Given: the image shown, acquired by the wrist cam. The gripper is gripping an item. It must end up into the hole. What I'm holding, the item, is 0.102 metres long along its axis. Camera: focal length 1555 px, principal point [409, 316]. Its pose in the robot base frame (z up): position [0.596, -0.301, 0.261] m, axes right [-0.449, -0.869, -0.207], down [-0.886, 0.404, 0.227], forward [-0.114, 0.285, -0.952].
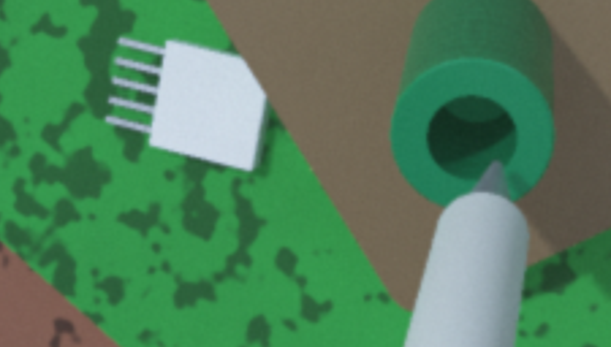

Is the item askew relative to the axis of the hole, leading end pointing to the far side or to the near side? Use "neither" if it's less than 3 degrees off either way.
neither

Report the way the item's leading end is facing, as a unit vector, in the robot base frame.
[0.23, -0.03, -0.97]

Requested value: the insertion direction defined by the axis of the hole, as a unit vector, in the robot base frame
[0.28, 0.00, -0.96]

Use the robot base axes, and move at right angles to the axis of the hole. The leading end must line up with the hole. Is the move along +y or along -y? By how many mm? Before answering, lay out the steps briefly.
Move right ≈ -3.6 mm, along [-0.51, -0.84, -0.15]
Move to the far side ≈ -2.3 mm, along [-0.81, 0.54, -0.24]
y: -3.6 × -0.84 + -2.3 × 0.54 = 1.8 mm
Answer: 1.8 mm +y

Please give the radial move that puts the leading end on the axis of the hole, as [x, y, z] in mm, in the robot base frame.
[3.7, 1.8, 1.1]

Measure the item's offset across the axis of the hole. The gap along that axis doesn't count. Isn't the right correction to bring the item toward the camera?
Yes

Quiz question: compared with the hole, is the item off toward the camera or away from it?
Away from it
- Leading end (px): [496, 166]
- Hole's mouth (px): [472, 138]
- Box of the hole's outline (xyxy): [427, 95, 517, 180]
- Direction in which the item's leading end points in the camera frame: [0.12, -0.44, 0.89]
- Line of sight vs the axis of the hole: 21 degrees
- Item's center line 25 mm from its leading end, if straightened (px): [492, 248]
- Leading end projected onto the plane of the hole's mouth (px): [497, 156]
